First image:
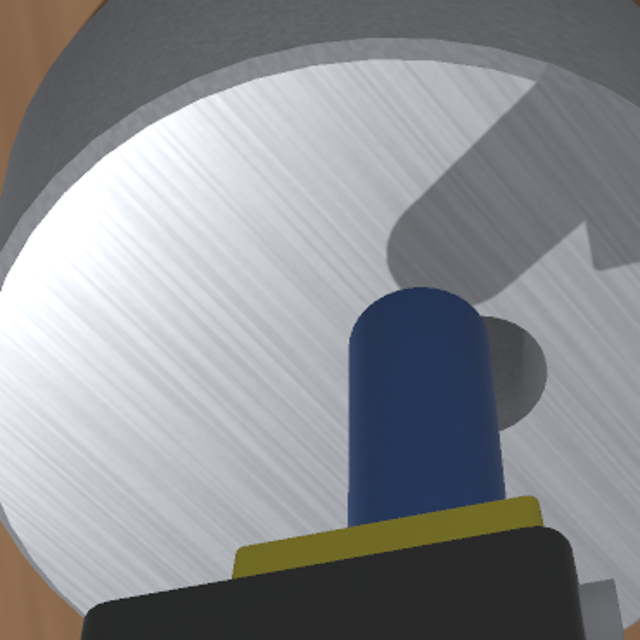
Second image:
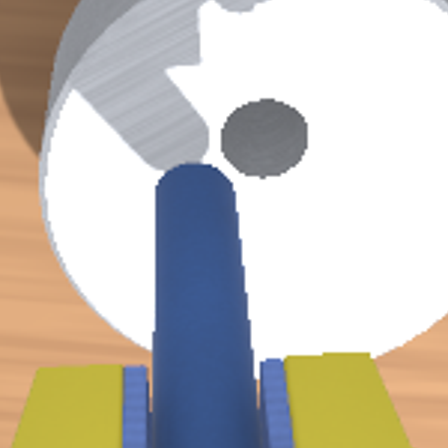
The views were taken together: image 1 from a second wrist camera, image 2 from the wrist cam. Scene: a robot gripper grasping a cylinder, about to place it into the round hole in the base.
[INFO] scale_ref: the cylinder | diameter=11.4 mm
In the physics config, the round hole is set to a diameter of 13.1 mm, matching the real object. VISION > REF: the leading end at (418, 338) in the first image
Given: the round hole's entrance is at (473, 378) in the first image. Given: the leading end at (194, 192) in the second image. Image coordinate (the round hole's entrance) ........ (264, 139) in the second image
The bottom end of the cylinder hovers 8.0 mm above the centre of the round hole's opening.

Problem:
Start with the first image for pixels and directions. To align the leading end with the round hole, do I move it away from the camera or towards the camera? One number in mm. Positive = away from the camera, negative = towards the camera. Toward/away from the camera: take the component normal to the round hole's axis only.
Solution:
10.4

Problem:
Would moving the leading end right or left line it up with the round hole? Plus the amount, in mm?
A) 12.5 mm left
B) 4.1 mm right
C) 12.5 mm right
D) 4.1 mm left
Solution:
B

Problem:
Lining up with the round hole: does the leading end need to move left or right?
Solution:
Right

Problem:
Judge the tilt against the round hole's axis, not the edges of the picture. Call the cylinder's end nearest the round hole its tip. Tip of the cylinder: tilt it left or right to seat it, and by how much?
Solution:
Left by 2°
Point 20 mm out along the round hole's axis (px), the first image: (496, 522)
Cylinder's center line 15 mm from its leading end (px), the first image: (424, 448)
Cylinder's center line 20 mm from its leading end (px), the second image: (199, 281)
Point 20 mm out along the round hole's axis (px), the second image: (281, 213)
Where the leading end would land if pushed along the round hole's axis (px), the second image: (191, 164)
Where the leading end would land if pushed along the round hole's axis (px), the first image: (412, 286)
